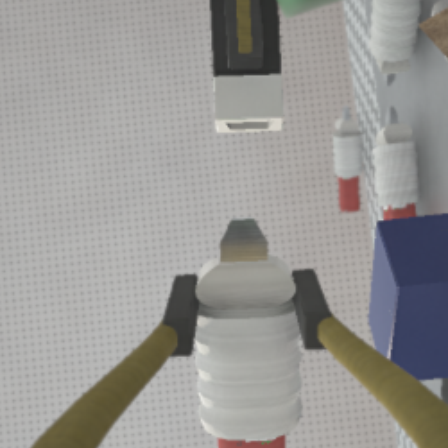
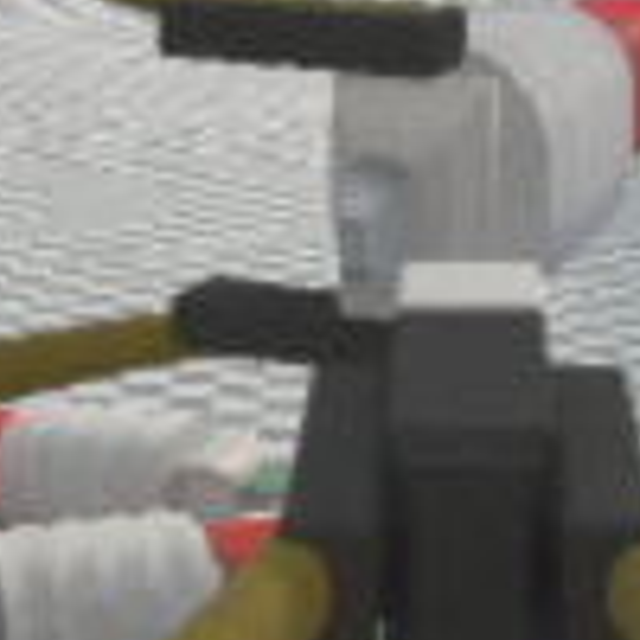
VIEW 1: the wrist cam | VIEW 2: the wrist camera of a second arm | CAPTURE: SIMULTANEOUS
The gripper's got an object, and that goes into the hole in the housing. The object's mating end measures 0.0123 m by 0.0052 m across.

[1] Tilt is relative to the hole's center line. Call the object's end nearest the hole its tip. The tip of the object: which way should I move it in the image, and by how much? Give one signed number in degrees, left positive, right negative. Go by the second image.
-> -20°
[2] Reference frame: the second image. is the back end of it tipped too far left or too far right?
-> right
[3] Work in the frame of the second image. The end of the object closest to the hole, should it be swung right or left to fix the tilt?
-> It should be swung right.
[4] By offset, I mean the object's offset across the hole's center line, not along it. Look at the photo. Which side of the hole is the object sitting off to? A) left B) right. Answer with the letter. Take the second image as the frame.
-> A
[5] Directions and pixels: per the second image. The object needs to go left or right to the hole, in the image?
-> Right
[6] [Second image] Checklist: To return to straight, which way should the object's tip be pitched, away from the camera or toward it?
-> The tip should be pitched 2° toward the camera.
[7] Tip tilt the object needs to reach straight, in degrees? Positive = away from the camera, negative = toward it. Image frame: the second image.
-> -2°
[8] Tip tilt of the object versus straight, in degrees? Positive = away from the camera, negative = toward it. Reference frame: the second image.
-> +2°
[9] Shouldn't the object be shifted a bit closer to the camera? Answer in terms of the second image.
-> No
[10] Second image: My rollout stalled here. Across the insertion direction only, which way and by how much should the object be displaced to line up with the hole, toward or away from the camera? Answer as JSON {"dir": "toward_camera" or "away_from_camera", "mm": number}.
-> {"dir": "away_from_camera", "mm": 2.0}
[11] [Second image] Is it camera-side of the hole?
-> Yes.
